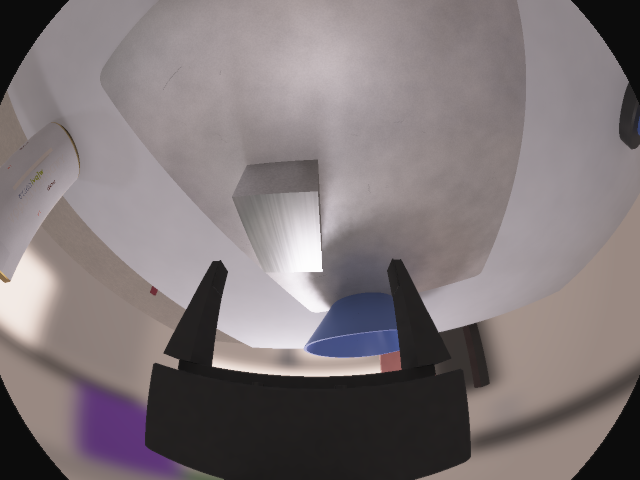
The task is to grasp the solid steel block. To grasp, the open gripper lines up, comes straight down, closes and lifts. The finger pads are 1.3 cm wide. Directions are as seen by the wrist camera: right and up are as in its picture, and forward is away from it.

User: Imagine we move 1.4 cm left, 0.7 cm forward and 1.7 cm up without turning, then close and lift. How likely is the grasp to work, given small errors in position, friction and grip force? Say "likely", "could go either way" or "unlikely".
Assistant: could go either way

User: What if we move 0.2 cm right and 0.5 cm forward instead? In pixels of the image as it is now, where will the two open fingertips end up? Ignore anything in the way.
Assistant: [231, 265] and [390, 263]

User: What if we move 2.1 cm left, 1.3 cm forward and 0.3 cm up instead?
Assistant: [205, 258] and [351, 258]

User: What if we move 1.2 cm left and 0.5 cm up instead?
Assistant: [208, 257] and [370, 256]

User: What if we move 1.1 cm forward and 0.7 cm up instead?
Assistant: [231, 253] and [384, 251]

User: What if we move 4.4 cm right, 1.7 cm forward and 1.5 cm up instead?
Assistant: [297, 241] and [438, 239]

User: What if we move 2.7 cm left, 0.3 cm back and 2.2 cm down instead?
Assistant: [189, 298] and [344, 304]
